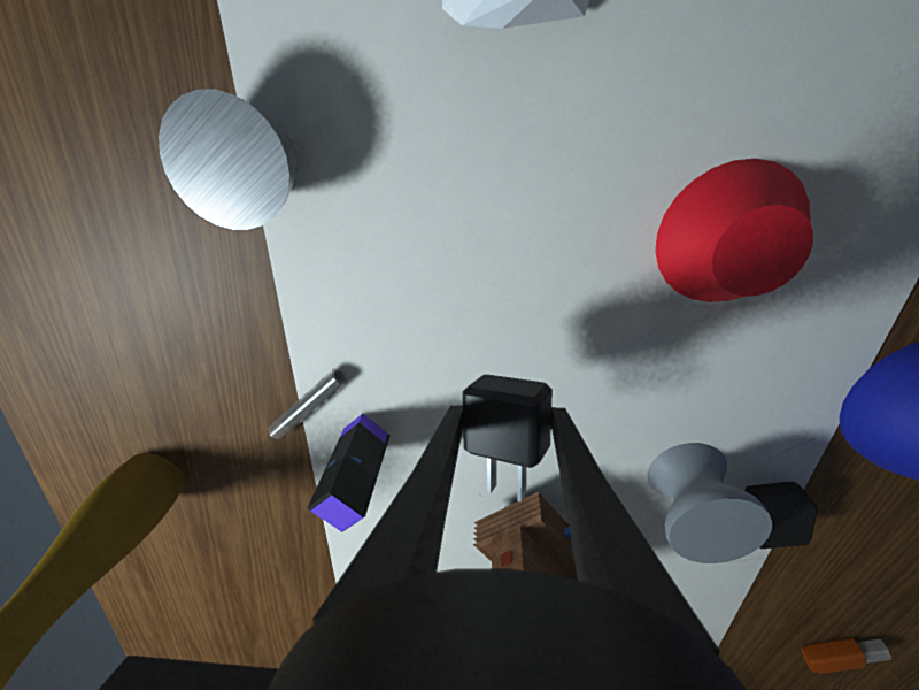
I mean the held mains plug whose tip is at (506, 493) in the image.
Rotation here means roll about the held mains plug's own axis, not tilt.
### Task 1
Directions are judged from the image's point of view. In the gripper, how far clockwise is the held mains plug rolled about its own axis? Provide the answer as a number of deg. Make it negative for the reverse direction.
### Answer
+21
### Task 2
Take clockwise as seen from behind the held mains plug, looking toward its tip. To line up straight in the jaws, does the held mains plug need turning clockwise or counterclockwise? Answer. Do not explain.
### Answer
counterclockwise
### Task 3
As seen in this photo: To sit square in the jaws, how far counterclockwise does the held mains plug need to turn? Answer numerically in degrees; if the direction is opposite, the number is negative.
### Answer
+21
